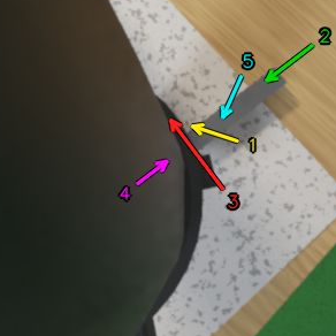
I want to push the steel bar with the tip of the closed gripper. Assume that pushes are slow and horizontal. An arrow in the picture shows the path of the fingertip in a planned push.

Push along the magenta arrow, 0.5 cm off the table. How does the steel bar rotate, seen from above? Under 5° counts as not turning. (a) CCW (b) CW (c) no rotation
c

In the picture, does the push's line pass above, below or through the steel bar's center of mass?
Through it

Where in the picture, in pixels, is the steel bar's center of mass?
(221, 119)
